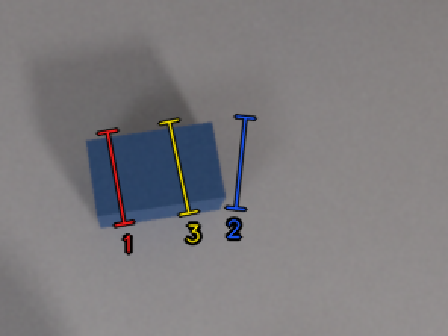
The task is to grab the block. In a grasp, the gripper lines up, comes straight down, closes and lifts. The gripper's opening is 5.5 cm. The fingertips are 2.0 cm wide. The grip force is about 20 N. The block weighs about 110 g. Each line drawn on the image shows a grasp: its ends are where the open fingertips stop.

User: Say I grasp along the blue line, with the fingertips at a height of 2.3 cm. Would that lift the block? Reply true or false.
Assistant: false
